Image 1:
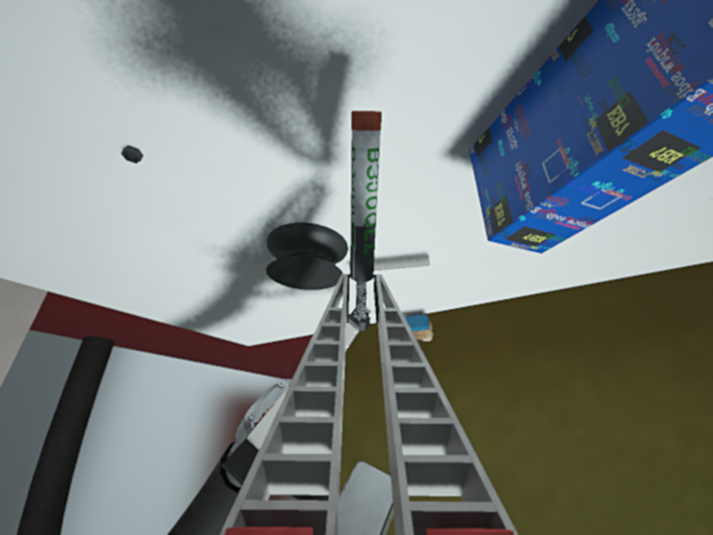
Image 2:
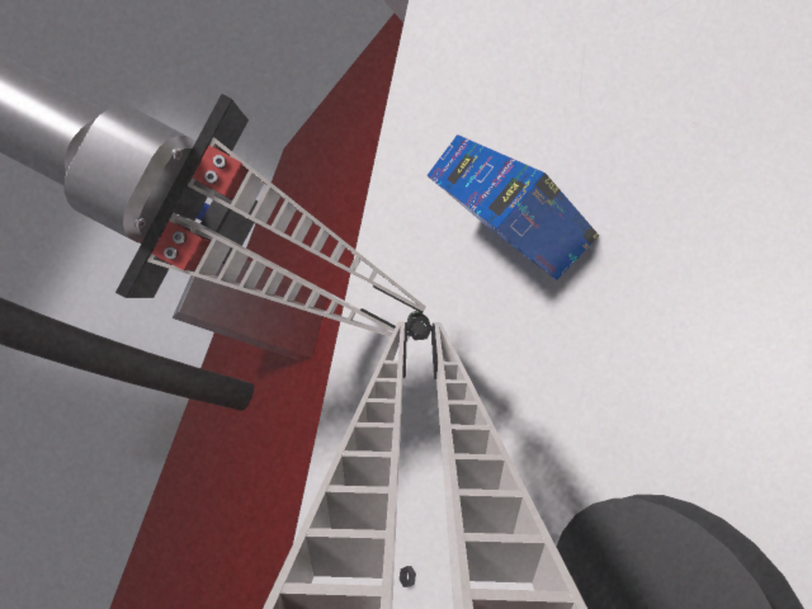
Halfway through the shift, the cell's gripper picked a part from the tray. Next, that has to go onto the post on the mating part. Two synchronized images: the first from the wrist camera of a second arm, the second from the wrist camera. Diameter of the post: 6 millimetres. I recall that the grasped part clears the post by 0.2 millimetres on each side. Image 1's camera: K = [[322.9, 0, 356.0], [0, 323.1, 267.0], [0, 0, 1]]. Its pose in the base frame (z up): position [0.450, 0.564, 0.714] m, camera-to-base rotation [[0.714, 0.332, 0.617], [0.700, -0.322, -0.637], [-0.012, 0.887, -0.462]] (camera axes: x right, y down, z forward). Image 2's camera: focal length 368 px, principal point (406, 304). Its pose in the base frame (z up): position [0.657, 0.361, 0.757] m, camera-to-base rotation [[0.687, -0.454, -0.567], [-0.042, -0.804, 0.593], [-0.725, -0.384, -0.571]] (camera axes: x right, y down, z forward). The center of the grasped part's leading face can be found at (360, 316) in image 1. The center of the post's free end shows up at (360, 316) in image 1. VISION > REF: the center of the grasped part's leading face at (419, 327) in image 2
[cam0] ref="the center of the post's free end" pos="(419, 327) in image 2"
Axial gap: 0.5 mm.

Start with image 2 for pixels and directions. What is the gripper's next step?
It's lined up and straight, so push it straight on.
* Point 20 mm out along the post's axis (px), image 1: (359, 345)
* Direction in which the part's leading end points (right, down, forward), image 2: [0.01, 0.01, 1.00]
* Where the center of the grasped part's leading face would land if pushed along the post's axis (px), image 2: (419, 327)
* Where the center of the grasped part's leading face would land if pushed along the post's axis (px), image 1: (360, 316)
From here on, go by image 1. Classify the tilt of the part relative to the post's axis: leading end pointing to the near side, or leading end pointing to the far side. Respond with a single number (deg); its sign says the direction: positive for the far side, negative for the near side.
0
